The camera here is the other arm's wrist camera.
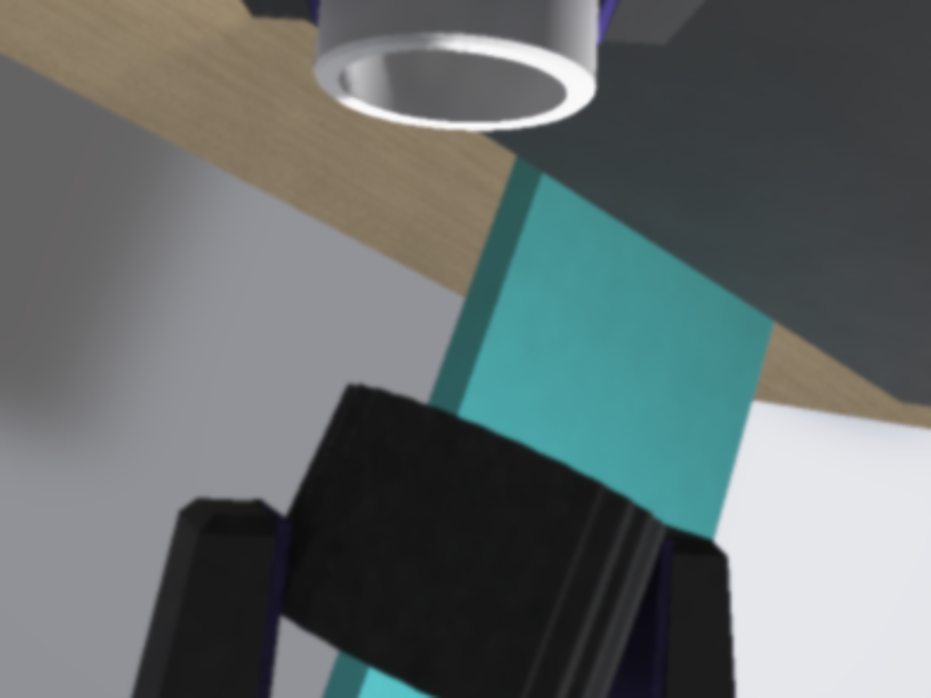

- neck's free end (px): (452, 90)
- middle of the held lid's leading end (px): (500, 457)
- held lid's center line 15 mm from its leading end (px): (439, 607)
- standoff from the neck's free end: 35 mm
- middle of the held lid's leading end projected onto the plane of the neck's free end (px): (520, 110)
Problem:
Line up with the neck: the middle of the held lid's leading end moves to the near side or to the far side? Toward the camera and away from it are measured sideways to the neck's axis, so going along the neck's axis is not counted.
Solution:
near side
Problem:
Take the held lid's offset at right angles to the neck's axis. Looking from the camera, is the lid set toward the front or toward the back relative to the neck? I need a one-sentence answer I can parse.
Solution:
It is set toward the back.
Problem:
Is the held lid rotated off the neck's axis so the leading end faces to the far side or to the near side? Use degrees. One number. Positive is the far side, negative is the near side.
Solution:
7
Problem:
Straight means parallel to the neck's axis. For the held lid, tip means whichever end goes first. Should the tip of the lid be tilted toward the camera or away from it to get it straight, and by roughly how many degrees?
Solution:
Toward the camera, 7°
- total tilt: 21 deg
